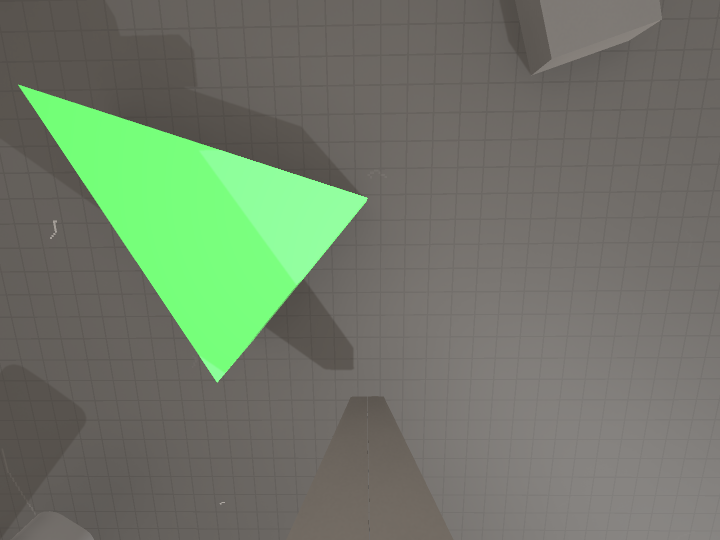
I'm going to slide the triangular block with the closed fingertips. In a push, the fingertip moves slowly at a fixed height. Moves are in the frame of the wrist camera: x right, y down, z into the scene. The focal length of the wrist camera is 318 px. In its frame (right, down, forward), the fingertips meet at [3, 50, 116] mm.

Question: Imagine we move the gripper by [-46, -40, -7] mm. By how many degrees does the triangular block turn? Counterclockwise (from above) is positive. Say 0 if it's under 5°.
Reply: -23

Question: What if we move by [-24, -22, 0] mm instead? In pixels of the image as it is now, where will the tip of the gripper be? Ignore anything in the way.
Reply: [300, 344]
